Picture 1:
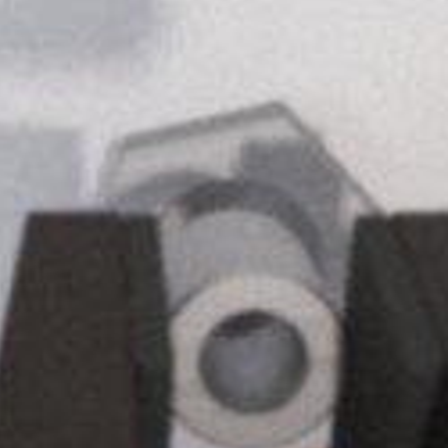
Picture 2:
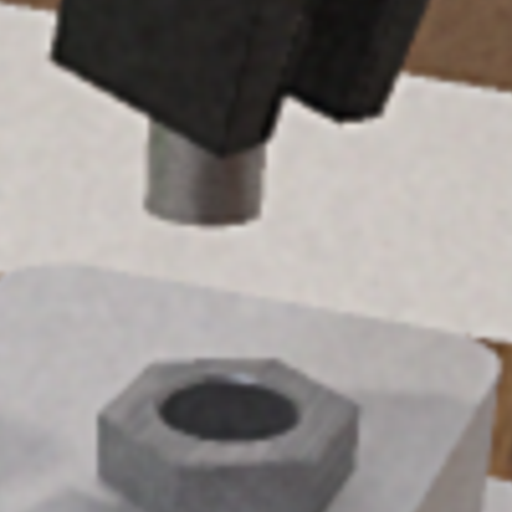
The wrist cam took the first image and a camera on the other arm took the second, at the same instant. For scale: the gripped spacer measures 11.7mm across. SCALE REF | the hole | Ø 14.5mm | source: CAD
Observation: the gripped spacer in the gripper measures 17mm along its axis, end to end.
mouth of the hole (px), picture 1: (232,271)
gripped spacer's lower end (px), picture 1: (231,291)
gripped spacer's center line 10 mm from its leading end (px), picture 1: (243,330)
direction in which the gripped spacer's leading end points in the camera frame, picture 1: [0.03, -0.30, 0.95]
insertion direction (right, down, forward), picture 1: [0.10, -0.31, 0.95]
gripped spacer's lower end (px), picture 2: (202,209)
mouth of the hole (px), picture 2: (229,406)
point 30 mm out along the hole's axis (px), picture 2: (239,129)
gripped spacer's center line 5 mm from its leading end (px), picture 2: (205,161)
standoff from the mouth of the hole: 21.0 mm
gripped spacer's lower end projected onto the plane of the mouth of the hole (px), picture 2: (197,396)
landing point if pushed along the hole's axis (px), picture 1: (230,225)

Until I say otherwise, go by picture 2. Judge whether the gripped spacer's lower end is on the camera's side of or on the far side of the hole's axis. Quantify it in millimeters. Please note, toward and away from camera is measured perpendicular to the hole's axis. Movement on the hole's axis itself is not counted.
2.0 mm to the far side

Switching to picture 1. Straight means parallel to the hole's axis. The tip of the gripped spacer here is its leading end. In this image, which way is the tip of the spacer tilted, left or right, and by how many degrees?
Left, 4 degrees
